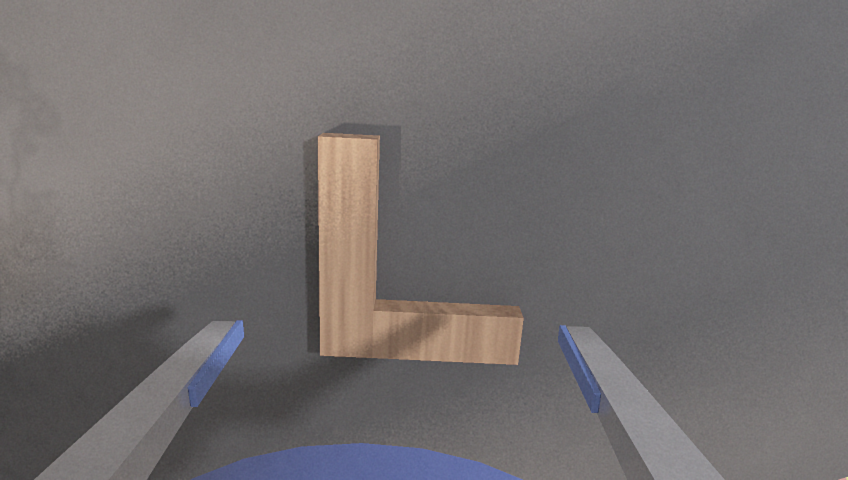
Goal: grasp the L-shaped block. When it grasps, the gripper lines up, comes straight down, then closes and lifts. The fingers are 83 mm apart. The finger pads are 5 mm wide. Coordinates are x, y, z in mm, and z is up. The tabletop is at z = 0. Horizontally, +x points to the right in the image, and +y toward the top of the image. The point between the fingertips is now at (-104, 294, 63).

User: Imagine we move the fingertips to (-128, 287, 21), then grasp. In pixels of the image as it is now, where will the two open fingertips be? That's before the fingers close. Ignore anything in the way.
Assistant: (216, 289) and (457, 293)

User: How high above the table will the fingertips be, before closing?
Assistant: 21 mm

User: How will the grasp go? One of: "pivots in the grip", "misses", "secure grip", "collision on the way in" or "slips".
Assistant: misses

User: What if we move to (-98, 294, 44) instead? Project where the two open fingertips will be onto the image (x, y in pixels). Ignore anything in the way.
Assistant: (284, 298) and (563, 302)

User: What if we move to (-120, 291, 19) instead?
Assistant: (239, 276) and (480, 279)

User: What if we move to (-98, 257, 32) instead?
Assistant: (301, 384) and (545, 388)

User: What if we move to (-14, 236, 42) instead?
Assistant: (552, 456) and (800, 460)

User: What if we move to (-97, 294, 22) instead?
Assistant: (304, 271) and (551, 274)

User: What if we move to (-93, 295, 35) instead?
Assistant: (308, 283) and (572, 288)
